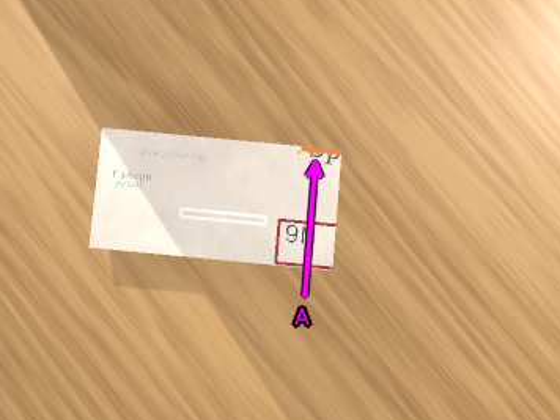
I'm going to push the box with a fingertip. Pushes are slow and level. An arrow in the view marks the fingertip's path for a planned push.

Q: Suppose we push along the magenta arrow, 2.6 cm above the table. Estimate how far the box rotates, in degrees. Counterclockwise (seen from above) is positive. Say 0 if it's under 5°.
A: 43
